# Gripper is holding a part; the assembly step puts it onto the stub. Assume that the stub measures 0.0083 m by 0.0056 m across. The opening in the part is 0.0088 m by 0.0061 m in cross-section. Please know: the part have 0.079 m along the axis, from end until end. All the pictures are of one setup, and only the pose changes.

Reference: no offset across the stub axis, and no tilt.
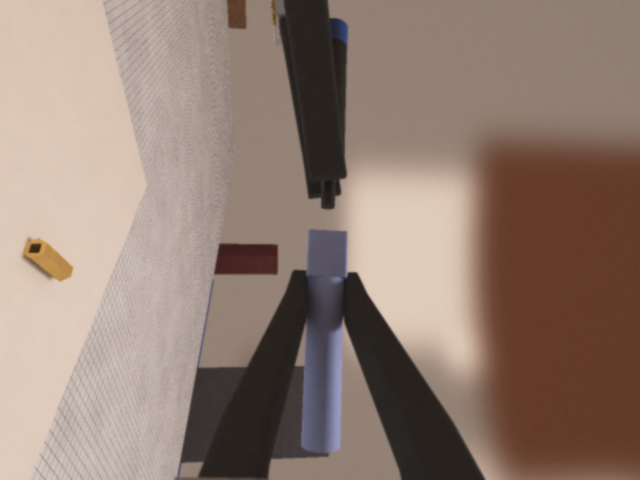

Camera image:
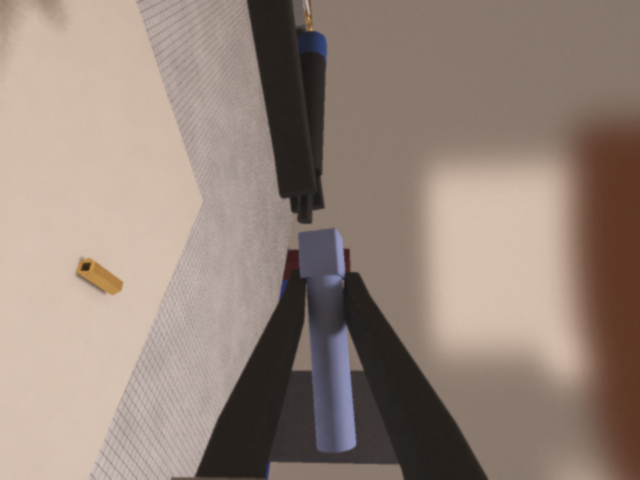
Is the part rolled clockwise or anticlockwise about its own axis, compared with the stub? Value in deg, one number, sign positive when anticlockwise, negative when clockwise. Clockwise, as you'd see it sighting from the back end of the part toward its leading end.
3
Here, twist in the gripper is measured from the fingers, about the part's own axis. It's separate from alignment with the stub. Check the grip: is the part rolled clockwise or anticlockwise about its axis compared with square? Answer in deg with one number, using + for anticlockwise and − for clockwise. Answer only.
14
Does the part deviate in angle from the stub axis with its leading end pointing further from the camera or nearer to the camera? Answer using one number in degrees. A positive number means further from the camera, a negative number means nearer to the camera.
1
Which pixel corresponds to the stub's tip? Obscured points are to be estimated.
[304, 221]

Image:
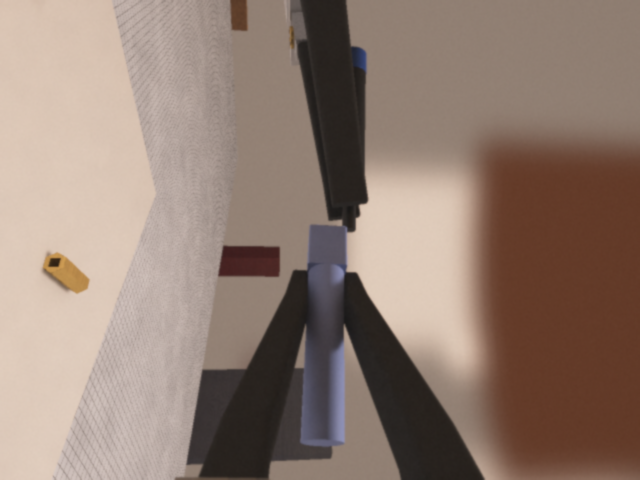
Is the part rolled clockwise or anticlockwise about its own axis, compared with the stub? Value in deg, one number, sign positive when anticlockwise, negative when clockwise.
0
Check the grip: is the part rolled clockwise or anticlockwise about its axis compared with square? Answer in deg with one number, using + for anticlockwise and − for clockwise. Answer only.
0
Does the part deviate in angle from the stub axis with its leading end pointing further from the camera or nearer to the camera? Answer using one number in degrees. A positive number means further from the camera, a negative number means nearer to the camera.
20
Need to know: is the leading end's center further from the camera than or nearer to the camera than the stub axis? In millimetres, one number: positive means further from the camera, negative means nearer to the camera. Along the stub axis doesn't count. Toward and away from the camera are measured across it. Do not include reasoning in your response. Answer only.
-0.8
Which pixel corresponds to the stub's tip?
[348, 230]
